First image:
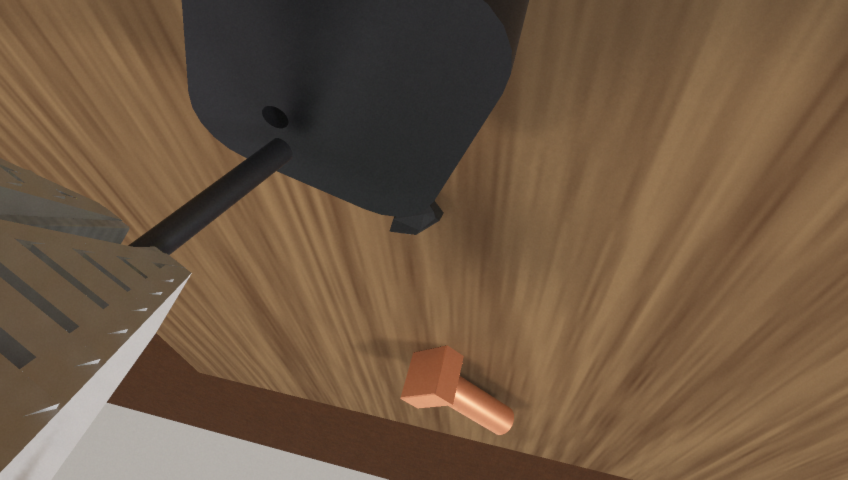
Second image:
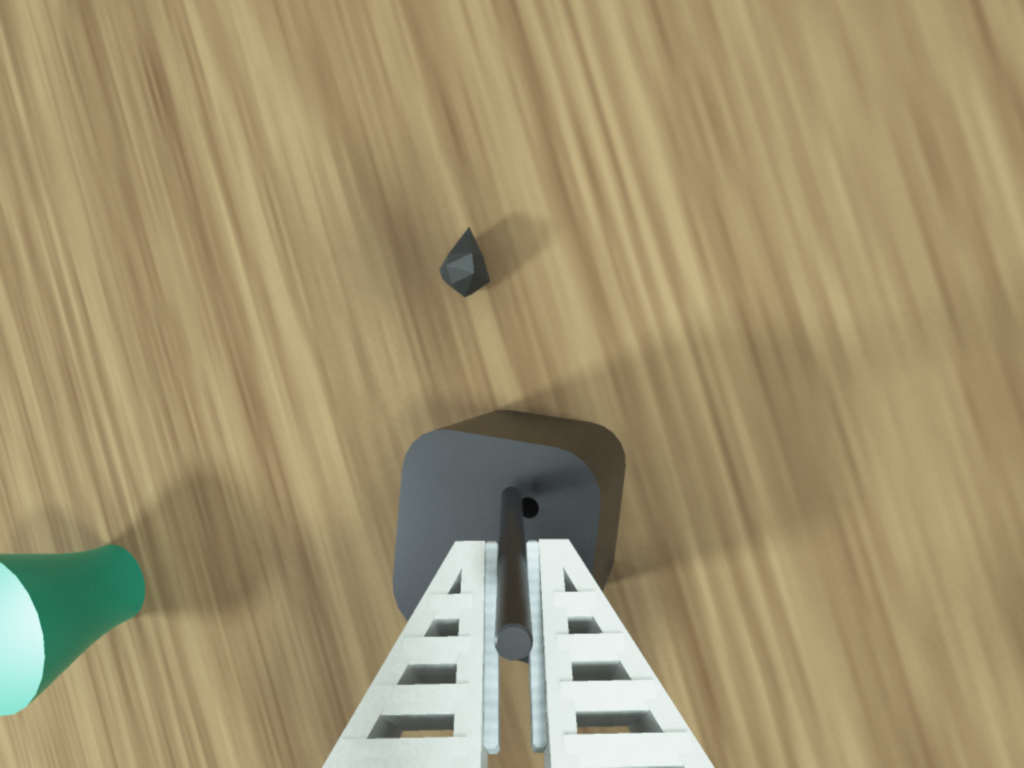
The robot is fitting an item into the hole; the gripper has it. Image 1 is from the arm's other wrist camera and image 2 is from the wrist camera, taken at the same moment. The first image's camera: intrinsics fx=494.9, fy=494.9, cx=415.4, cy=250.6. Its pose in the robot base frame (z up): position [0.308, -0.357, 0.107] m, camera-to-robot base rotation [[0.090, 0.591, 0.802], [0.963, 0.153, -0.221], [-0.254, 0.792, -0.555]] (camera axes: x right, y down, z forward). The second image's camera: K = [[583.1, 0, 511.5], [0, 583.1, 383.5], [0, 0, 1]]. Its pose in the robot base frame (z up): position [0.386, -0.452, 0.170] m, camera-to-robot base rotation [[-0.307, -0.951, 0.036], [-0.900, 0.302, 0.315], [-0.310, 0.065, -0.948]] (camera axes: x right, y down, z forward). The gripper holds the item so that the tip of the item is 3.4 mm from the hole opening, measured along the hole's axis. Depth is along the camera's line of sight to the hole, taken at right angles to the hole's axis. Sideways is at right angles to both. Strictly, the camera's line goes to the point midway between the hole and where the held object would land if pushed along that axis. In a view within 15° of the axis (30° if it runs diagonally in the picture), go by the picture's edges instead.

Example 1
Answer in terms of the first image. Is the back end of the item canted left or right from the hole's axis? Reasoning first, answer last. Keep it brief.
Tip at (283, 148)
20 mm back along its center line: (197, 213)
If it were straight, that would be at (233, 233)
The difference has a component of 40.7 px left
At about 6.71 px/mm, that's 40.7 / 6.71 = 6.1 mm
Its back end leans asin(6.1 / 20) = 18° that way, so its tip points right
Answer: left
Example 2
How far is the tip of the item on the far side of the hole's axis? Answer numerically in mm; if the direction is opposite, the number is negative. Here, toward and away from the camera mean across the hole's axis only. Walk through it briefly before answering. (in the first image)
The first image: tip at (283, 148), hole at (275, 117)
The second image: tip at (511, 496), hole at (528, 507)
Let g be the gap along the axis, d the offset away from the first image's camera, and s the offset to the right in the first image
s ≈ 4.0 mm
In the first image it looks 3.8 mm out along the axis: 0.76 g + 0.65 d - 0.02 s = 3.8
In the second image it looks 1.2 mm out along the axis: 0.39 g - 0.84 d + 0.38 s = 1.2
Solving: g = 3.4 mm, d = 2.0 mm
Answer: +2.0
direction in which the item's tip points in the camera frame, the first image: [0.53, -0.63, 0.56]
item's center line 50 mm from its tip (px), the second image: (512, 597)
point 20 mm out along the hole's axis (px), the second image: (499, 534)
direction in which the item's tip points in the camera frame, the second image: [-0.01, -0.09, 1.00]
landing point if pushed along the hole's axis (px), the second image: (515, 492)
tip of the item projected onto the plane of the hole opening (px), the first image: (291, 136)
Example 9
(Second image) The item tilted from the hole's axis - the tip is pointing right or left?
left
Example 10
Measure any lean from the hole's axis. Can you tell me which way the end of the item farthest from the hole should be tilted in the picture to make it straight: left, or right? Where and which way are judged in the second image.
Left
